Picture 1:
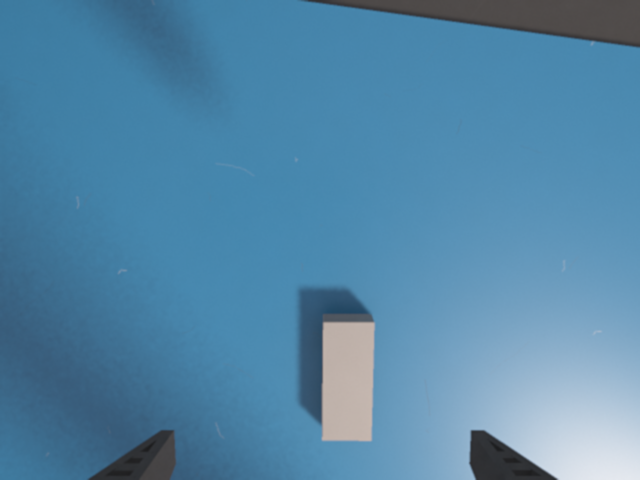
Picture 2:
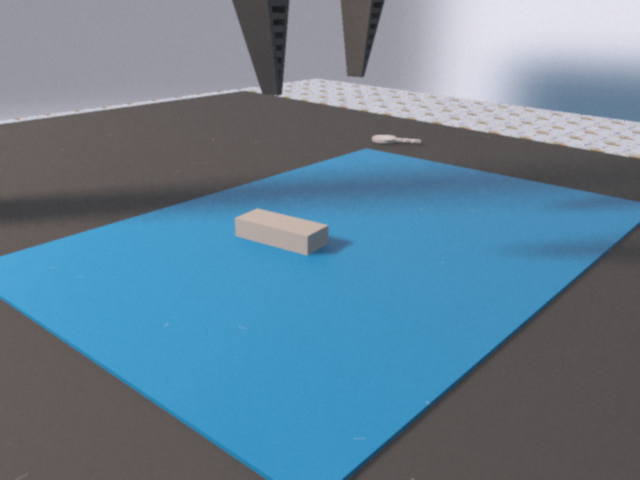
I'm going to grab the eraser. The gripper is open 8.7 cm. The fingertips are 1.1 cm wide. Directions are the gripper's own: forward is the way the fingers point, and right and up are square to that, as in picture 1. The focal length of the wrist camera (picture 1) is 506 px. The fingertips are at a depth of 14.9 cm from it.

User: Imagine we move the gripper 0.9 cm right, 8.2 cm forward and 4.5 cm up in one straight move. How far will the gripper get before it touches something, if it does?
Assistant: All the way

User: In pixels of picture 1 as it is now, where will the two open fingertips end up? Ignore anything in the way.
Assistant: (244, 247) and (442, 246)

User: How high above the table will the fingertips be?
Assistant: 2.0 cm

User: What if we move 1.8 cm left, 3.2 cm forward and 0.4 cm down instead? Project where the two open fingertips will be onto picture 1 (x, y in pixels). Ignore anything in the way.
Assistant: (149, 407) and (392, 406)

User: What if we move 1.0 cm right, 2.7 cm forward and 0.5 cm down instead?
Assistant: (225, 418) and (475, 418)

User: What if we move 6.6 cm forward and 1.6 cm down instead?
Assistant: (220, 395) and (423, 395)

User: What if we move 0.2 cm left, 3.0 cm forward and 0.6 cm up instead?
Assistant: (192, 384) and (440, 384)

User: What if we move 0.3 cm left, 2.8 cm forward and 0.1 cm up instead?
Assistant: (189, 398) and (438, 398)
